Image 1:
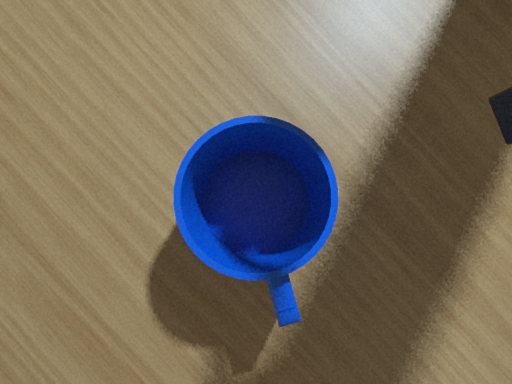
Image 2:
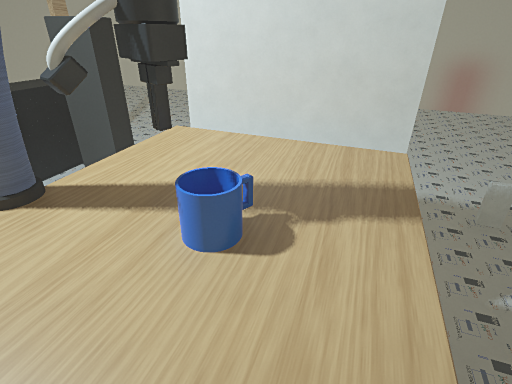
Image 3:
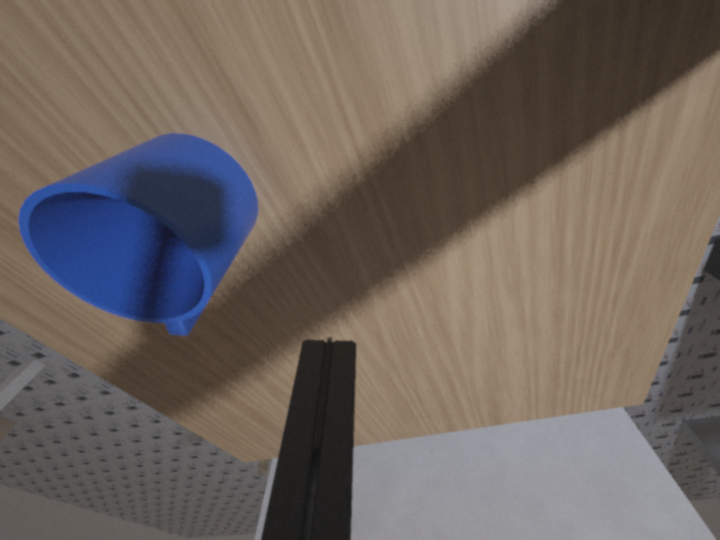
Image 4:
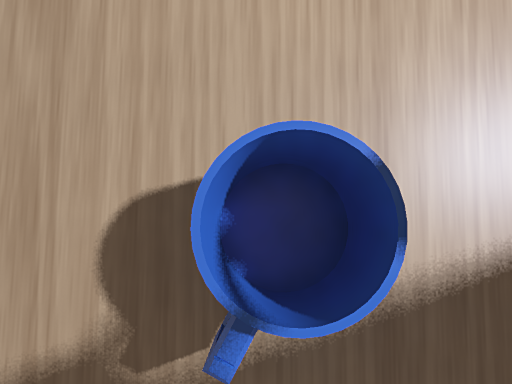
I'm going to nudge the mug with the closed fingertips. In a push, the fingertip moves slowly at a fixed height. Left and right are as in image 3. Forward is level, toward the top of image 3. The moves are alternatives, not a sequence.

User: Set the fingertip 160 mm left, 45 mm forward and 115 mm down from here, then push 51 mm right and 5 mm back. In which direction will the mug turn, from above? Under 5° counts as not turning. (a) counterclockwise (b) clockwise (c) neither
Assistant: b

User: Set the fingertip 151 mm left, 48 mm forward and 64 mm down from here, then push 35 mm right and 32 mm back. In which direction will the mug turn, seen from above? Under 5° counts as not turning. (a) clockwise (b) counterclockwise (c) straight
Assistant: c

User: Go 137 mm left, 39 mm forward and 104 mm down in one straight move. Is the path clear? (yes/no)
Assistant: no

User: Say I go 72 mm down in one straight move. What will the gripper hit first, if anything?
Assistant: Nothing

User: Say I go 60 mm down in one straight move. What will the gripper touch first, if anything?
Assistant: Nothing
